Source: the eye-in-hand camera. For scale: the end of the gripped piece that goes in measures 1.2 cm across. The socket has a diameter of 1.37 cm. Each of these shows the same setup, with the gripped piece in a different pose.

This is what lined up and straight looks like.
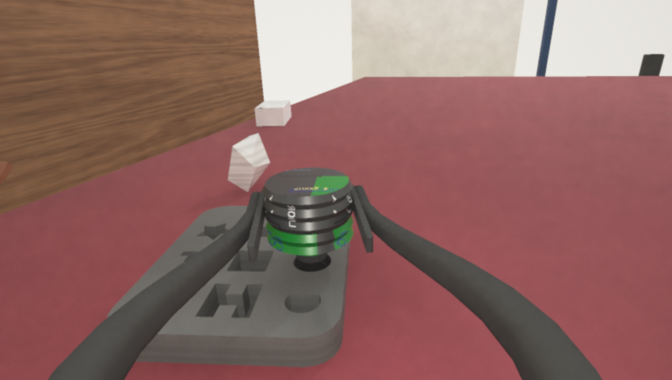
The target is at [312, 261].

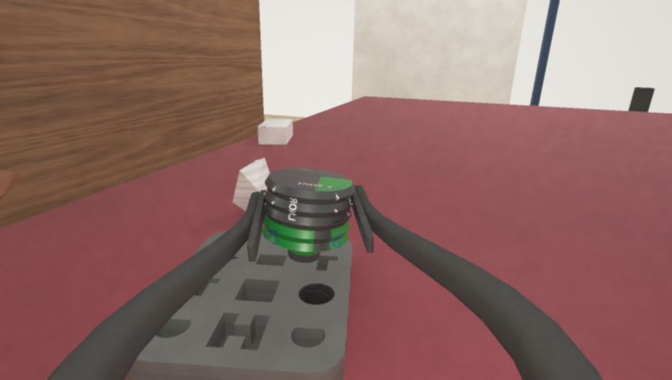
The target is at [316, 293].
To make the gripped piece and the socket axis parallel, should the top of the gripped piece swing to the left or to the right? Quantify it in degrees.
5° left
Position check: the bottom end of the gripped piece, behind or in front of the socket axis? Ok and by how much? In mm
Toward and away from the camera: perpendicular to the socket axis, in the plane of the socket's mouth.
3.1 mm in front
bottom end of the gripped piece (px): [303, 255]
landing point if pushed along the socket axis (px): [303, 298]

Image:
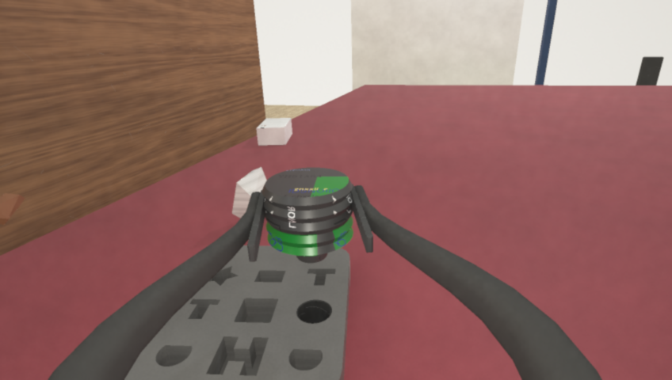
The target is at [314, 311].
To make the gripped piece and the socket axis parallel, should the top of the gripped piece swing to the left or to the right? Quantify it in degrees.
0°
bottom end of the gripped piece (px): [312, 254]
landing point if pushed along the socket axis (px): [315, 311]

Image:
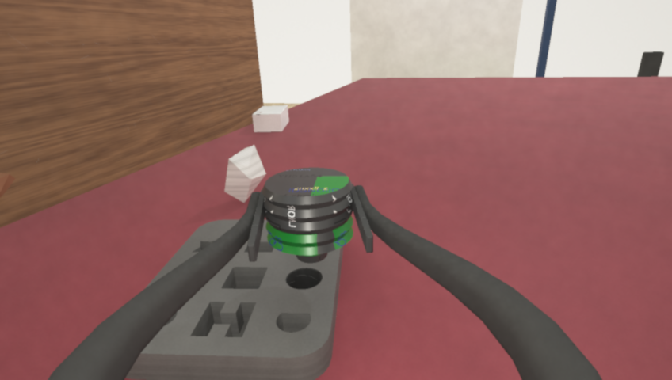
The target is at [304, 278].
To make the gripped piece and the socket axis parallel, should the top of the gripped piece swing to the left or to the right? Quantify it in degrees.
0°
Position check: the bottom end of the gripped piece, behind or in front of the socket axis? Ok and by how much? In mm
2.3 mm in front
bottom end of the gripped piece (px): [311, 254]
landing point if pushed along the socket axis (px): [313, 280]

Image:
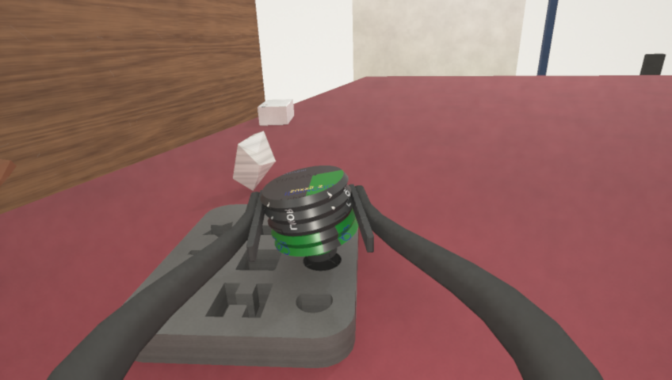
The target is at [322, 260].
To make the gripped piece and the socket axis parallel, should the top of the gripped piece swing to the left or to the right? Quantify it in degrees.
10° right
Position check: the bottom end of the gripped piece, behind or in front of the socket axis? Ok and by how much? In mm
2.4 mm behind
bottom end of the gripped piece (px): [322, 253]
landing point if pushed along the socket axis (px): [322, 256]

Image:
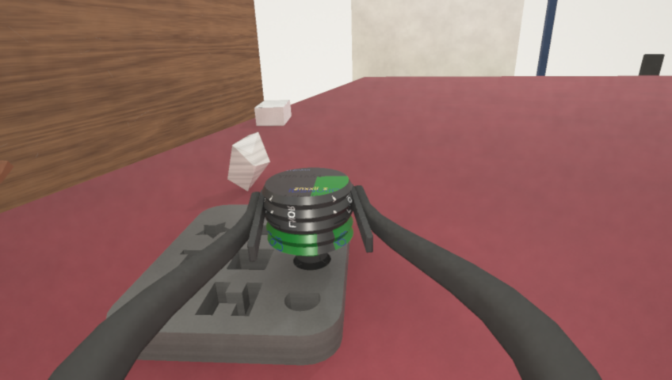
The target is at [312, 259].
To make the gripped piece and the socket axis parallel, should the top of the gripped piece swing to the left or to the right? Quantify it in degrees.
0°
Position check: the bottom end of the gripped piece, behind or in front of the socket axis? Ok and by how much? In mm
0.1 mm in front
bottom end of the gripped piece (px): [312, 254]
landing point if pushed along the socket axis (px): [312, 259]

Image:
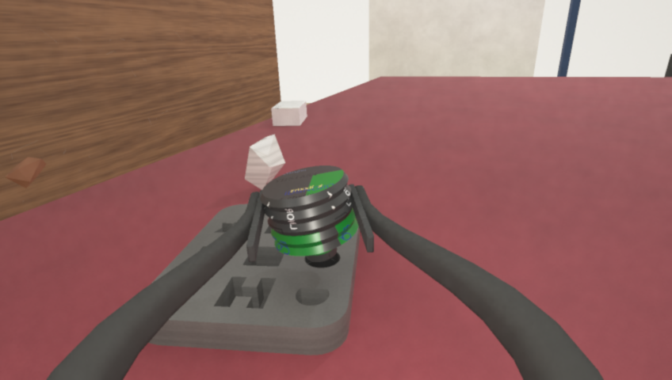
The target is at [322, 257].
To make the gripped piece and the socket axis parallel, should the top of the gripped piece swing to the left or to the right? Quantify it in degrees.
10° right
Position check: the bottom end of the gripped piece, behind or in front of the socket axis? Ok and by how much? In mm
8.1 mm in front
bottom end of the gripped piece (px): [322, 253]
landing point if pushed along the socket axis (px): [322, 269]

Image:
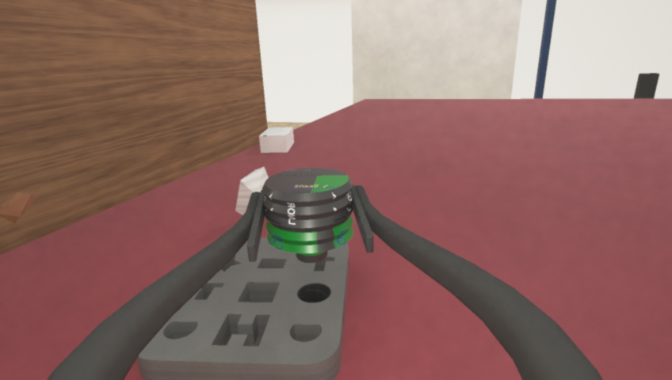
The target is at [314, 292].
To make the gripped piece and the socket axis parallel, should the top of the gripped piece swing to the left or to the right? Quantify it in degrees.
0°
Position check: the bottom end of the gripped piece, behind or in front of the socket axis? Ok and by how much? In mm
11.2 mm in front
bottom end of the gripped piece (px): [311, 255]
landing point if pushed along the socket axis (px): [315, 308]
